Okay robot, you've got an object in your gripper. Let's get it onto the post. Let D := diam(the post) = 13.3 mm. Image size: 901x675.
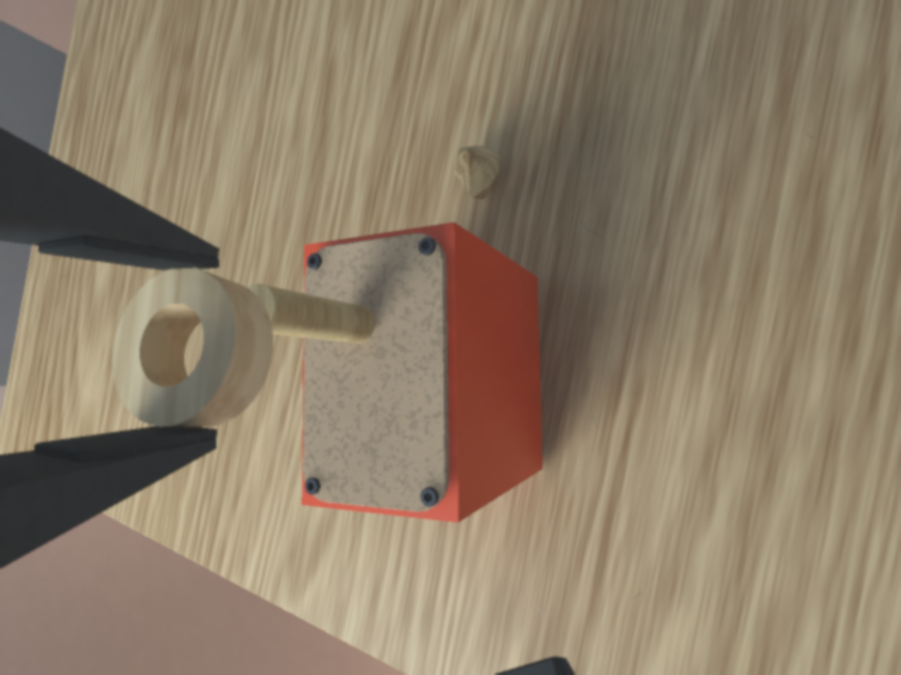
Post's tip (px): (255, 307)
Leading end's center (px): (213, 352)
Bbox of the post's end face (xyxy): [237, 283, 274, 332]
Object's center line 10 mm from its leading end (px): (179, 346)
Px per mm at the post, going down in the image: 3.7
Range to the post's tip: 14.9 cm
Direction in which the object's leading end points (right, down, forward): [0.35, 0.17, 0.92]
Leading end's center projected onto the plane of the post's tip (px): (258, 354)
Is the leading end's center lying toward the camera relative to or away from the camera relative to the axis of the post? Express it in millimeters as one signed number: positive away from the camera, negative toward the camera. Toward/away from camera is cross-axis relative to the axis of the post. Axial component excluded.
-2.8
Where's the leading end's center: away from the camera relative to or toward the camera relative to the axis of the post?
Toward
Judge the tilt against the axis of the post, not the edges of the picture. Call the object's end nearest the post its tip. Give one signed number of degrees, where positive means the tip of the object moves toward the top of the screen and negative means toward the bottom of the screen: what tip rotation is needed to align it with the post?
6
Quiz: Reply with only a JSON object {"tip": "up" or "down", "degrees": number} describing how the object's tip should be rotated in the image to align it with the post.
{"tip": "up", "degrees": 6}
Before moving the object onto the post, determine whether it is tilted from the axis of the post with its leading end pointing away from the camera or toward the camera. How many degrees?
Away, 4°
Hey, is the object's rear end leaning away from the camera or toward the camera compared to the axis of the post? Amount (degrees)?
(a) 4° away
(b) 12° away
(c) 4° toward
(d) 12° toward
c
